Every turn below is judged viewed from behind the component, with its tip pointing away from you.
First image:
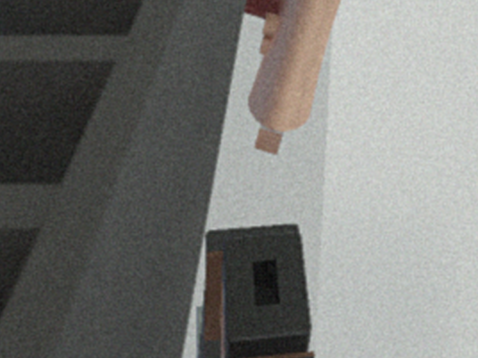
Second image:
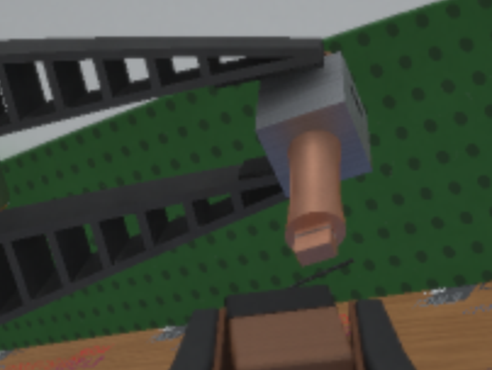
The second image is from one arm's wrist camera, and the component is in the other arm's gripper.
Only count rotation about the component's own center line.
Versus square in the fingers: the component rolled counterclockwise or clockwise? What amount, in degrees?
8° clockwise
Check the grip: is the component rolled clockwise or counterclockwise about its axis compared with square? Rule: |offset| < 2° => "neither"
clockwise
